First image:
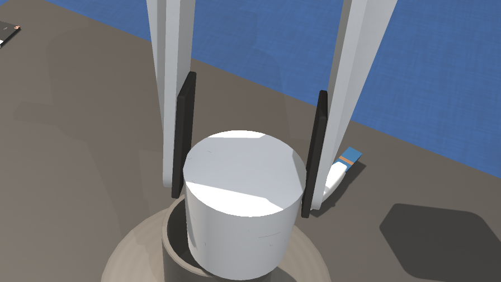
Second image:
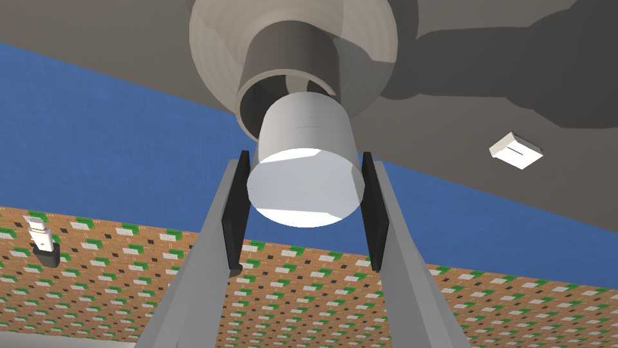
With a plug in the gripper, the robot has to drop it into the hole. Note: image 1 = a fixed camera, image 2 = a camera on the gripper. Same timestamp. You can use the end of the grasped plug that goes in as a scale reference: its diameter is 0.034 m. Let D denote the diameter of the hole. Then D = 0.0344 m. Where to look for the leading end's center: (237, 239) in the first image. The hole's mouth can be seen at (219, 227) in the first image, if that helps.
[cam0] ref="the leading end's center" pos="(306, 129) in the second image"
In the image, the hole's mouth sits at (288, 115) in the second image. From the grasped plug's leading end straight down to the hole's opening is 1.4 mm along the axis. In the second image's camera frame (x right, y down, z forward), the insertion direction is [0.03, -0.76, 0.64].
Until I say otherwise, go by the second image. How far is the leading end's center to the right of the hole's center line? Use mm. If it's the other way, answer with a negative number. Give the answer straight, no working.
6.9
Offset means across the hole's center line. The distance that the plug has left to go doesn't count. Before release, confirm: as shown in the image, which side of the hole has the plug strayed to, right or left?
Right
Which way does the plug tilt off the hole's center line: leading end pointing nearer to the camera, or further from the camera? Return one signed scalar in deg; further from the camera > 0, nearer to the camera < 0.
4
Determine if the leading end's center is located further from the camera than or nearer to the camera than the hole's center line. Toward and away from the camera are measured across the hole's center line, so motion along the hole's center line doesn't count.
Further
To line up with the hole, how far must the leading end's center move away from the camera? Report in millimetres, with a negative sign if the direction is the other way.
-4.5
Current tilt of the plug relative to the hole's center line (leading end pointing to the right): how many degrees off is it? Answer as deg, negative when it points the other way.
-1
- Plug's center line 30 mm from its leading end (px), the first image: (245, 172)
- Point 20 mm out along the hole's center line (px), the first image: (220, 187)
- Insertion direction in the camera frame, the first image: [-0.05, 0.71, 0.71]
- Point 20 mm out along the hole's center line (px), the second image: (284, 156)
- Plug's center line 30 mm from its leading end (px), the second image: (305, 190)
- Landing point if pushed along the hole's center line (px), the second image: (306, 126)
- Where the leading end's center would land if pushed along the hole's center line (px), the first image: (237, 242)
